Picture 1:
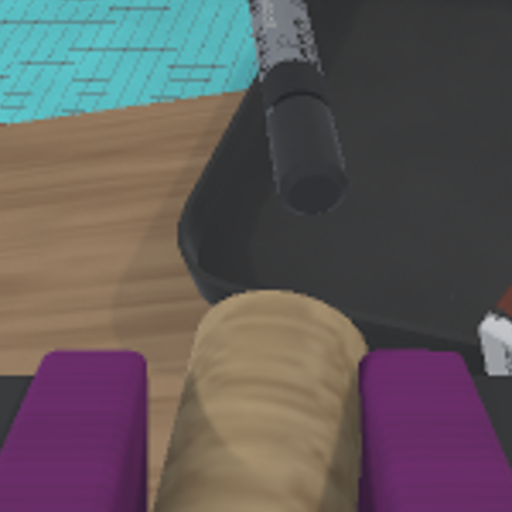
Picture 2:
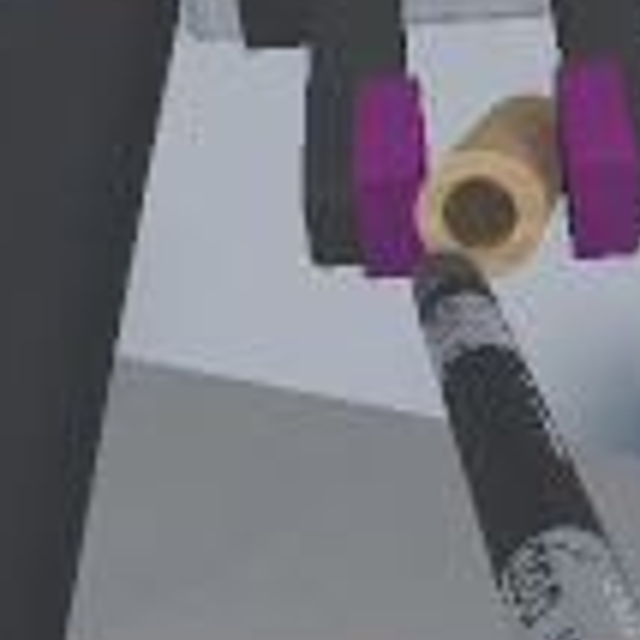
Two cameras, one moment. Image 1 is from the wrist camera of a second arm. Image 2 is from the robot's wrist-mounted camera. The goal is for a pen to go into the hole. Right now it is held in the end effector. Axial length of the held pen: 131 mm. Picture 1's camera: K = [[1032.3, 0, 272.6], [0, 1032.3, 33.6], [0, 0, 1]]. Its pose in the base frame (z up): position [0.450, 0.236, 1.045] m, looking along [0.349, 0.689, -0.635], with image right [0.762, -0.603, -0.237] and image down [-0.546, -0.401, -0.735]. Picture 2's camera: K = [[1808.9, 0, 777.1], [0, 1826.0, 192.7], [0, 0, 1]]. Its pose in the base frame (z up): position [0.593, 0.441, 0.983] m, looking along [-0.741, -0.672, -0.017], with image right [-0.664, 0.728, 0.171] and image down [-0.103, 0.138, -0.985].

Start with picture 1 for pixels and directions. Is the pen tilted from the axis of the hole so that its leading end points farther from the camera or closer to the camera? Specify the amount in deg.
closer, 3 degrees
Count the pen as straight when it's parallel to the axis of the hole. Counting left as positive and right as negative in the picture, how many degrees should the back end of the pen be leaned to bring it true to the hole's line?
-13°
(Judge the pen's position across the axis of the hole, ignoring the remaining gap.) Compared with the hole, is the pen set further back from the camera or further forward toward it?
Further back
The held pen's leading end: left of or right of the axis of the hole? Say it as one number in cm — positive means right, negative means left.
0.08
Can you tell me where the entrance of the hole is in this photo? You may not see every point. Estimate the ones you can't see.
[281, 347]
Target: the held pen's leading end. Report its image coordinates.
[314, 195]
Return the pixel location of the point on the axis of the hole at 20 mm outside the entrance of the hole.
[308, 183]
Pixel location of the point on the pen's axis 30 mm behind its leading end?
[282, 36]
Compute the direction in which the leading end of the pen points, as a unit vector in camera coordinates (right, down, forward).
[0.10, 0.53, -0.84]
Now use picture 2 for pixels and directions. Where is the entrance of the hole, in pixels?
[479, 215]
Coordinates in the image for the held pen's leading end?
[447, 282]
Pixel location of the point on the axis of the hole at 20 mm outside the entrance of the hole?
[452, 253]
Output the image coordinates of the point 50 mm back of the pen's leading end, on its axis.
[507, 443]
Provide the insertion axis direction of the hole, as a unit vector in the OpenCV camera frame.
[-0.03, -0.17, 0.98]
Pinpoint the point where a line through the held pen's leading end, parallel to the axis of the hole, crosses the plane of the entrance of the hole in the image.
[476, 239]
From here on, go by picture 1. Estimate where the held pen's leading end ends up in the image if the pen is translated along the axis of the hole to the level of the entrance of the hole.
[287, 369]
